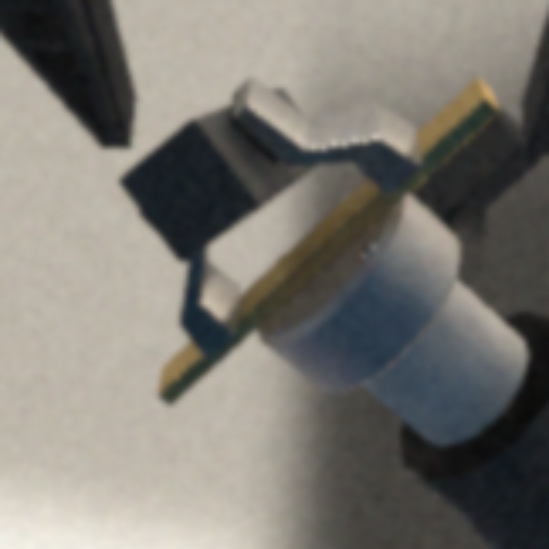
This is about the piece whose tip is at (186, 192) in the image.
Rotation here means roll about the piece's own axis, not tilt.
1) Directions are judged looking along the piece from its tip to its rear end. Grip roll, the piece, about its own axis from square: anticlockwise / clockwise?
Clockwise
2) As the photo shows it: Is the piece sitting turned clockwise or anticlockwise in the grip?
Clockwise
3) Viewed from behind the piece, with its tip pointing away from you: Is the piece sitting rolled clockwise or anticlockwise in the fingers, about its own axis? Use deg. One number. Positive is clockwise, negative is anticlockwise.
-6
